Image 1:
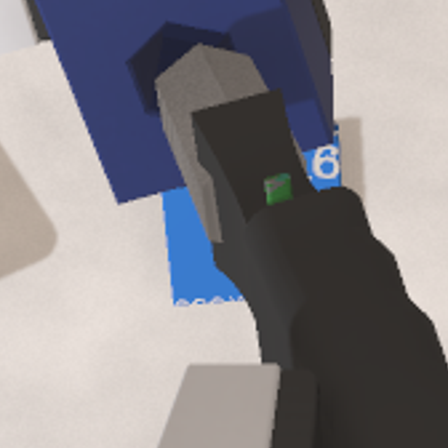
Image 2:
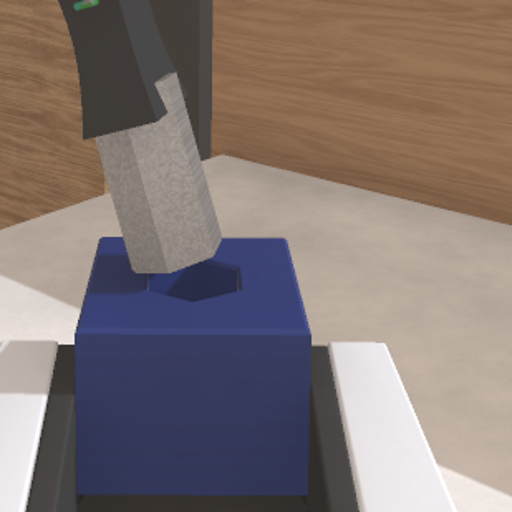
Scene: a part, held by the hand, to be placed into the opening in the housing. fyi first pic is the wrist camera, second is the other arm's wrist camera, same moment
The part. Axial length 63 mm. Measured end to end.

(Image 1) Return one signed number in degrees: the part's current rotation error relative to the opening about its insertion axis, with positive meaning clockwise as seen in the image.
10

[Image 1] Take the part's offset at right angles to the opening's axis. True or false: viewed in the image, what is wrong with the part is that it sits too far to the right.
True

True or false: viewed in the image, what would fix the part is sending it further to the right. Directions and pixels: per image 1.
False

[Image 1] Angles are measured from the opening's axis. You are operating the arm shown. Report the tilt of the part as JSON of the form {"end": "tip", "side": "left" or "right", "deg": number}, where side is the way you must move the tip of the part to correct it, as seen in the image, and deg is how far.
{"end": "tip", "side": "right", "deg": 17}

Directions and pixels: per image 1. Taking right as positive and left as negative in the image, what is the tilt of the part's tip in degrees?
-17°
